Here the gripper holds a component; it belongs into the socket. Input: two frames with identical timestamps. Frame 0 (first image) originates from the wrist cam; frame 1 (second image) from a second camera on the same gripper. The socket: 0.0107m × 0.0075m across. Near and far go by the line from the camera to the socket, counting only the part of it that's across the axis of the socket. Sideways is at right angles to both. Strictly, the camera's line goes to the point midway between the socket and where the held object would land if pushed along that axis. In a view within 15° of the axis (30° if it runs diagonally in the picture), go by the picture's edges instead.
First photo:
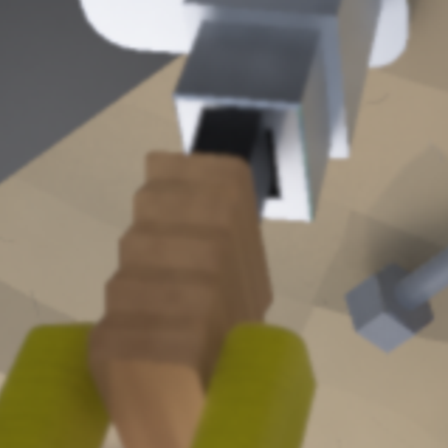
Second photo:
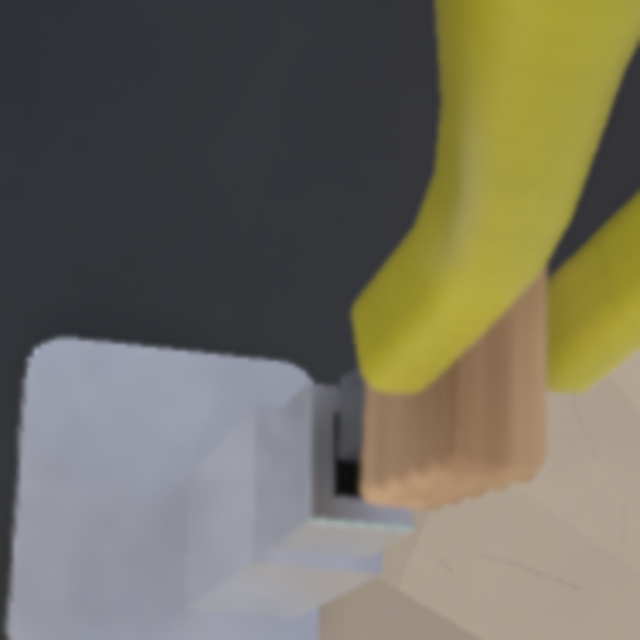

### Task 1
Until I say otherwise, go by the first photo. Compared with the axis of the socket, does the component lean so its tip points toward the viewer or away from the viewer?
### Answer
toward
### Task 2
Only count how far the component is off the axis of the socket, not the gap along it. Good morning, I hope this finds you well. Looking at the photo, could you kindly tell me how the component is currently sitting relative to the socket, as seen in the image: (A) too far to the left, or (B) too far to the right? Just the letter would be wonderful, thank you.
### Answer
A
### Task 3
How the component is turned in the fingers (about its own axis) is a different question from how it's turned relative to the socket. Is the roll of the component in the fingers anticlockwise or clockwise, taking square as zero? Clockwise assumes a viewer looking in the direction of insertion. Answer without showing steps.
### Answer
clockwise
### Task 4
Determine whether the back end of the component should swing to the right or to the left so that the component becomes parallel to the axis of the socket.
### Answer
left
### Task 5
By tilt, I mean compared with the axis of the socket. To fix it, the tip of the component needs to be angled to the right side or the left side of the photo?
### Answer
It needs to be angled to the right side.
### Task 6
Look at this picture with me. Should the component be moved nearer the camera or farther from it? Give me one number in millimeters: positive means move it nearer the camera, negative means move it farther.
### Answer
-4 mm
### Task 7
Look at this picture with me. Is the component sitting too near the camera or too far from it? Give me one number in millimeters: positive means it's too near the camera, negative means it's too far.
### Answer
+4 mm
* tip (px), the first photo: [238, 138]
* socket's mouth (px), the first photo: [245, 163]
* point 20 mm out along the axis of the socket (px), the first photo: [208, 283]
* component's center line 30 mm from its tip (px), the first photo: [182, 353]
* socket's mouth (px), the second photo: [362, 456]
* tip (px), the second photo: [363, 421]
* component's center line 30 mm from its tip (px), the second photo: [466, 369]
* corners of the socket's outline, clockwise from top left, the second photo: [333, 411], [389, 417], [390, 501], [333, 496]
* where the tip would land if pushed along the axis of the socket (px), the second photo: [360, 423]
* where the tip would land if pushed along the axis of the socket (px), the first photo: [240, 134]
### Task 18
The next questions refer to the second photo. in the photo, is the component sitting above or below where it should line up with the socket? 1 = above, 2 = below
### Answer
1
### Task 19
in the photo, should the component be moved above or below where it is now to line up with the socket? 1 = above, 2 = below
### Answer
2
